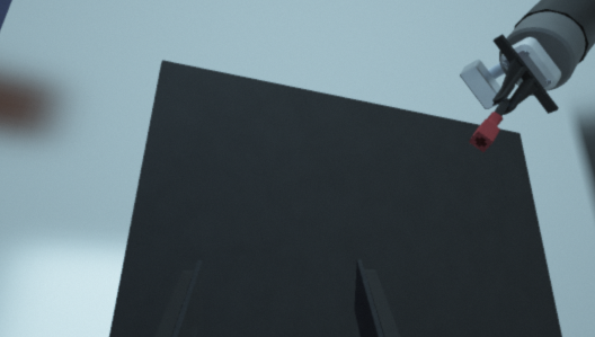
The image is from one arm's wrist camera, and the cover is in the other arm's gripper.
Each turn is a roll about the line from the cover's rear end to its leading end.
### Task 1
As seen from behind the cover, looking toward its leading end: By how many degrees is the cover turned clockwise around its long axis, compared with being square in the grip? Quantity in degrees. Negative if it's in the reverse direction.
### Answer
+22.1
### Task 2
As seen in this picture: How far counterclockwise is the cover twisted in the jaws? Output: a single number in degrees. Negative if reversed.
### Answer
+22.1
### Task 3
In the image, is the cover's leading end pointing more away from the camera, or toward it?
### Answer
Toward
